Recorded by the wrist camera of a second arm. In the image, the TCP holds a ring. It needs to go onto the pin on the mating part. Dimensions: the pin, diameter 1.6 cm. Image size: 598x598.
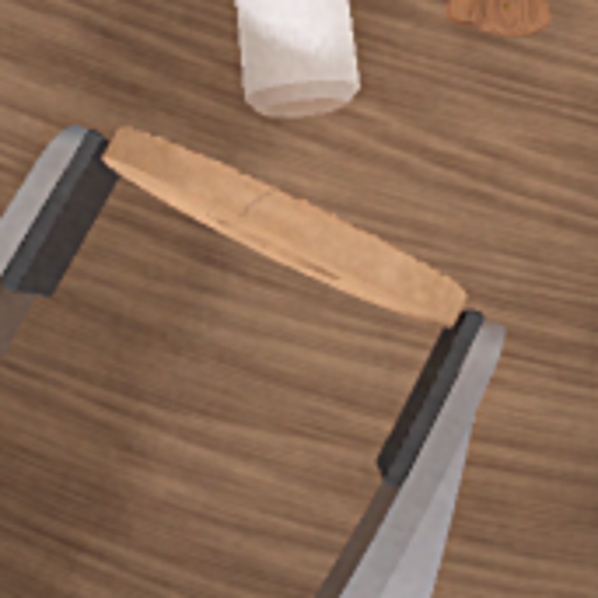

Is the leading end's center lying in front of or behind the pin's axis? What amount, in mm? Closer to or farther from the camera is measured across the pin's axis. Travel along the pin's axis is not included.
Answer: Unclear from this view: somewhere between 10 mm in front and 1 mm behind. I'd look again from closer, or from another side.
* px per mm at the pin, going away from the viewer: 1.4
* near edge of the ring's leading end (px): [289, 193]
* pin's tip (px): [303, 108]
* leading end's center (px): [289, 218]
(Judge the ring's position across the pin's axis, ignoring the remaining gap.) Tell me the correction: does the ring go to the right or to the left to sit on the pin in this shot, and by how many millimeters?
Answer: To the right, 3 millimeters
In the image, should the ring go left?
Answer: No
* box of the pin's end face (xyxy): [260, 98, 346, 117]
